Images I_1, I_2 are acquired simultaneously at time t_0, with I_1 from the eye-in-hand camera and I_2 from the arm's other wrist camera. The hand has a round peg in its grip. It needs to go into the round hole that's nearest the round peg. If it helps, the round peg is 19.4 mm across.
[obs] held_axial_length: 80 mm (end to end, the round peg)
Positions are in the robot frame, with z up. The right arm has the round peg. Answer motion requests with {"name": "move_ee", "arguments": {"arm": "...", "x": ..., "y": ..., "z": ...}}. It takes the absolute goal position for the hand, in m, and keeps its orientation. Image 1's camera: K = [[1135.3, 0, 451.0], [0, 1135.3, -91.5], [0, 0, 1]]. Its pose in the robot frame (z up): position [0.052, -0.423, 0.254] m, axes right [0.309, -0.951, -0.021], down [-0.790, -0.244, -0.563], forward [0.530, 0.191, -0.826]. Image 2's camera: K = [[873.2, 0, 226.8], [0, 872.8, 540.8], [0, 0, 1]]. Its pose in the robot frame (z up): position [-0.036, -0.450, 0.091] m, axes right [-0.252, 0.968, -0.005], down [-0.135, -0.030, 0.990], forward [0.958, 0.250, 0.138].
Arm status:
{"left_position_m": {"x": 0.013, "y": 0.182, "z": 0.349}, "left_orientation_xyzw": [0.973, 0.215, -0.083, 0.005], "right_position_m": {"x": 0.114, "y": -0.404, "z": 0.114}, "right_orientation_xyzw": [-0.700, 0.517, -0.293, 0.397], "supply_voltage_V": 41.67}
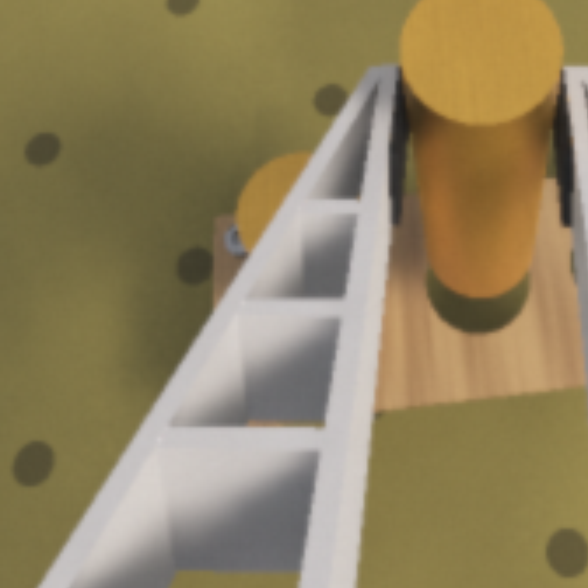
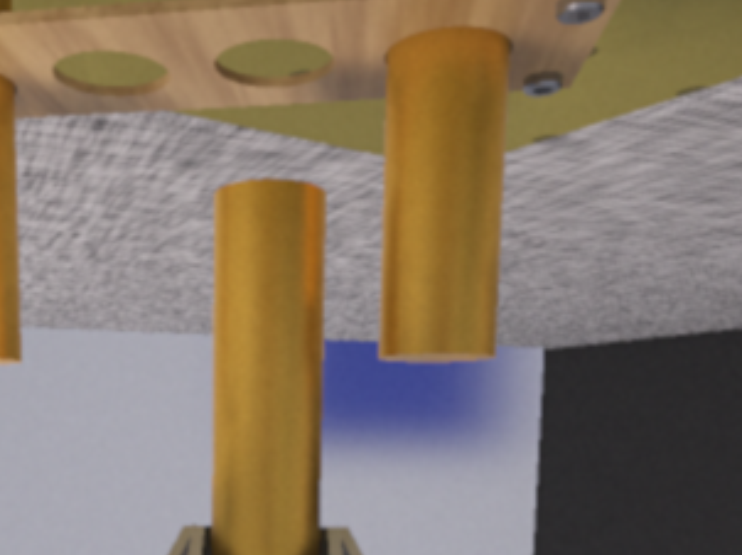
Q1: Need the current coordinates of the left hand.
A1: {"x": 0.013, "y": 0.182, "z": 0.349}
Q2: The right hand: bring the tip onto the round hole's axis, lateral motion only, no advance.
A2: {"name": "move_ee", "arguments": {"arm": "right", "x": 0.113, "y": -0.404, "z": 0.114}}
